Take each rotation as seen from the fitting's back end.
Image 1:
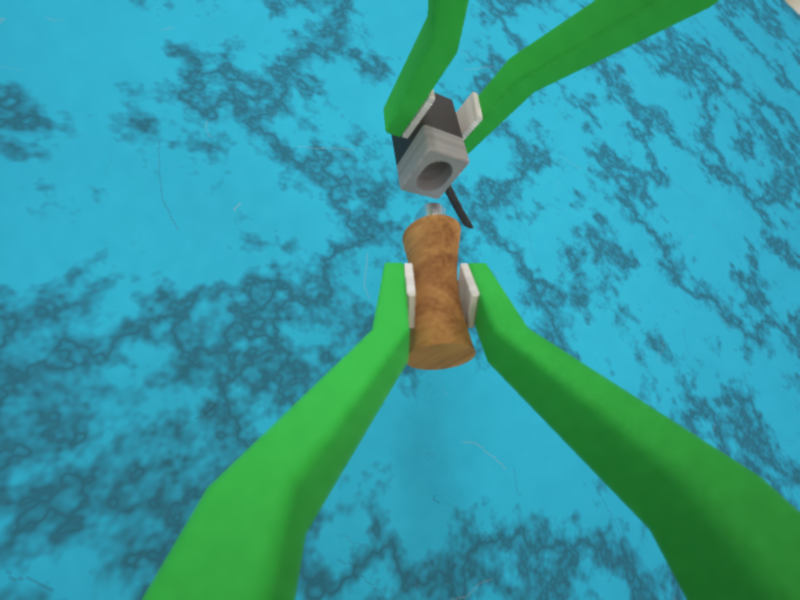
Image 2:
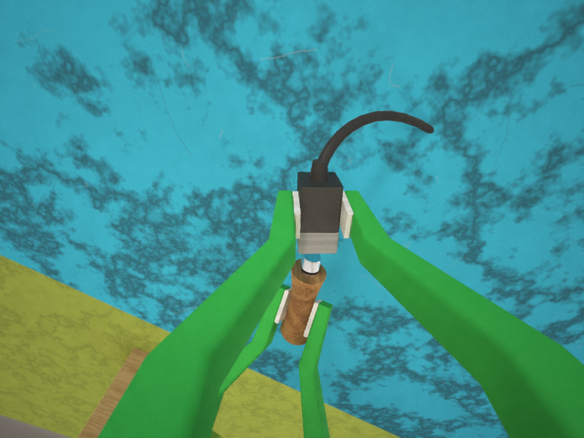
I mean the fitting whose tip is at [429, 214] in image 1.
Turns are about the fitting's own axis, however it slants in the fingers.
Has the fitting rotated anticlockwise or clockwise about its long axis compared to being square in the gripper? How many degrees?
26 deg clockwise
